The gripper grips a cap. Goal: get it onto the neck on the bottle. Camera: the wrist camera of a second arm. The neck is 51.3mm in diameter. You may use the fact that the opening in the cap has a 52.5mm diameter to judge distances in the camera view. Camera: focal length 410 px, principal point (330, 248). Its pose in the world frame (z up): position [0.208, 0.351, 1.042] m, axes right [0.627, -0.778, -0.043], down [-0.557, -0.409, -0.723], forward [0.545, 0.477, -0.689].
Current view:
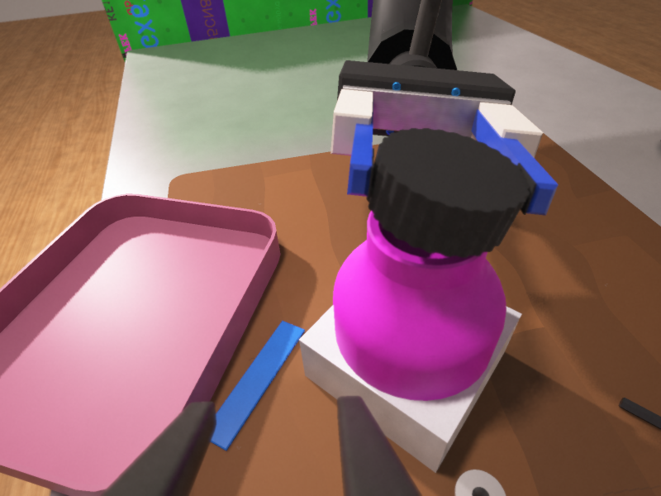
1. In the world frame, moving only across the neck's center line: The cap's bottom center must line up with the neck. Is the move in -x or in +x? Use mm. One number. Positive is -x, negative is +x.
1.0
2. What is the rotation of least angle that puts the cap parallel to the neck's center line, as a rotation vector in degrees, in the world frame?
[-8, -8, 0]
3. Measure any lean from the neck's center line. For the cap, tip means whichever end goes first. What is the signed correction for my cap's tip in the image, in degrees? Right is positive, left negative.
10°
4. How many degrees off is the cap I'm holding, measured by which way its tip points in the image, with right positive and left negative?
-10°
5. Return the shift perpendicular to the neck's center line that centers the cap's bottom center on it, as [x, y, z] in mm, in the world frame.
[-1.0, 1.4, 0.0]
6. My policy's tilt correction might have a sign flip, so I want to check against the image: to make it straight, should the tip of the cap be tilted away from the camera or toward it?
The tip should be tilted away from the camera.
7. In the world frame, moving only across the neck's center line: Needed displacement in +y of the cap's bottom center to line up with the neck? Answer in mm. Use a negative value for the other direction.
1.4
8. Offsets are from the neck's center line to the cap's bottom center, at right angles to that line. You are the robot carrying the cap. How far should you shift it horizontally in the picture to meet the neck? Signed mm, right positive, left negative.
-1.7 mm
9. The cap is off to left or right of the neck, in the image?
Right
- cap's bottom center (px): (435, 208)
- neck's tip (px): (428, 223)
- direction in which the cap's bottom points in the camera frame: [-0.15, 0.73, 0.67]
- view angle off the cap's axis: 57°
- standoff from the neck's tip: 7.7 mm
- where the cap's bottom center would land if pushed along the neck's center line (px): (432, 223)
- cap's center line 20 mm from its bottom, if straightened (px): (442, 166)
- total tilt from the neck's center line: 11°
